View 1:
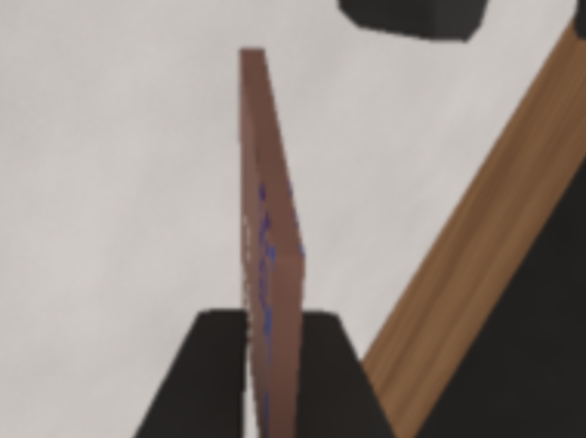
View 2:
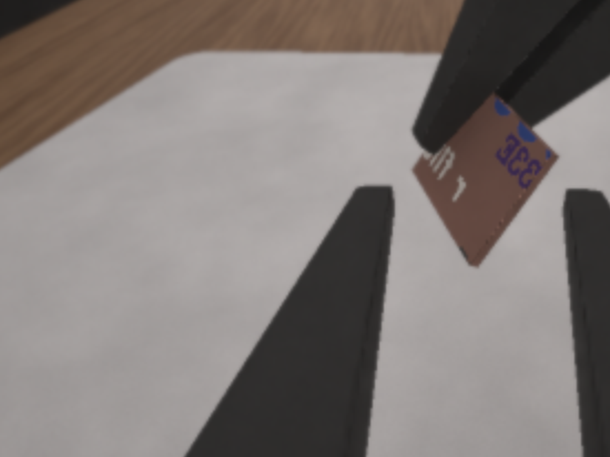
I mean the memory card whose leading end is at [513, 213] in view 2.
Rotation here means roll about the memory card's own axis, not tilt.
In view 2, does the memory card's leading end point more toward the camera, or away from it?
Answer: Toward
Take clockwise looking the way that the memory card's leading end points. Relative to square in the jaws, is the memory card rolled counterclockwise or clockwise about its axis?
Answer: Clockwise
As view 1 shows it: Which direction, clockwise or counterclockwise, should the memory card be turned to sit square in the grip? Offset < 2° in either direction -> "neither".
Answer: Clockwise
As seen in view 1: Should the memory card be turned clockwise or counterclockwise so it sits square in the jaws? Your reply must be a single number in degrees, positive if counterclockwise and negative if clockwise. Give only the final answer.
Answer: -7.1
